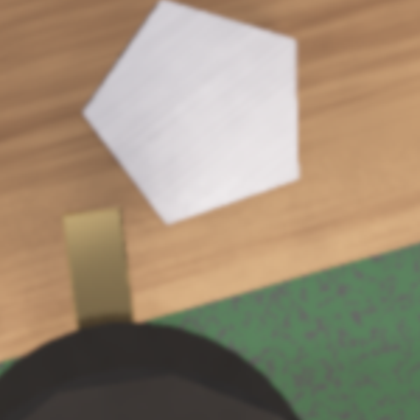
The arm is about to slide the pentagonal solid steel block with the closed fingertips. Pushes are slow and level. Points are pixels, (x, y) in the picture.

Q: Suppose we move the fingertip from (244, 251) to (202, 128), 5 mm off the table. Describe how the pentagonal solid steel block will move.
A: It slides along with almost no turn.
